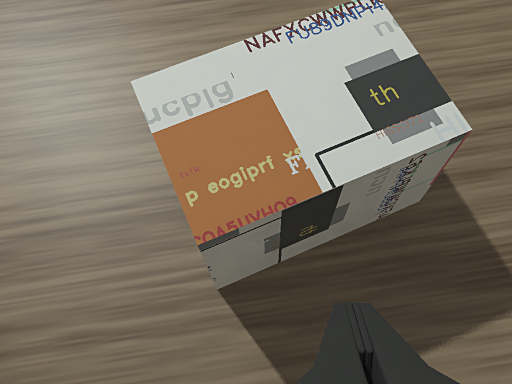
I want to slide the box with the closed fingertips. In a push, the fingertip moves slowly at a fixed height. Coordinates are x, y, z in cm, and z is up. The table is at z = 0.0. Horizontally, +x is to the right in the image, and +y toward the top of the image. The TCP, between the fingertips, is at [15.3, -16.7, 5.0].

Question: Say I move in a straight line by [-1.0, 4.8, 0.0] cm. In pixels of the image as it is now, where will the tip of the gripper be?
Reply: [306, 165]

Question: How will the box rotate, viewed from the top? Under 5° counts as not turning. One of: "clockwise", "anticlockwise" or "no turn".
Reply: no turn

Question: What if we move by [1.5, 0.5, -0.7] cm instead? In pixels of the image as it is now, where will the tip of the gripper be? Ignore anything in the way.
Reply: [398, 309]

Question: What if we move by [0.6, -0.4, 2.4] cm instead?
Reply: [395, 326]
